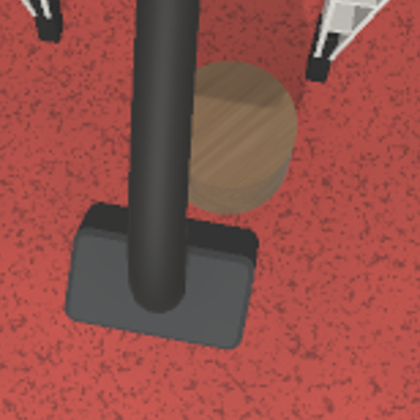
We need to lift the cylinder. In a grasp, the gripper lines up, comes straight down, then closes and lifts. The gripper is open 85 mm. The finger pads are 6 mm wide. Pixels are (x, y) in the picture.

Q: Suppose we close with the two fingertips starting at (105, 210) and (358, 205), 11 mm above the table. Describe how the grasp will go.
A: It slips out as the fingers close.
